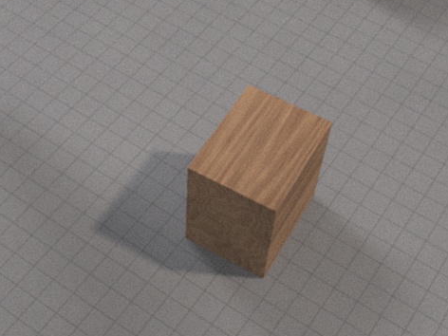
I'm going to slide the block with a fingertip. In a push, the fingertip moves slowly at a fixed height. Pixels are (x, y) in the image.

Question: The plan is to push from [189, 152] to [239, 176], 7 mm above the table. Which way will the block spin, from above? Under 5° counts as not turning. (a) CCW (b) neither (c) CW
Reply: c
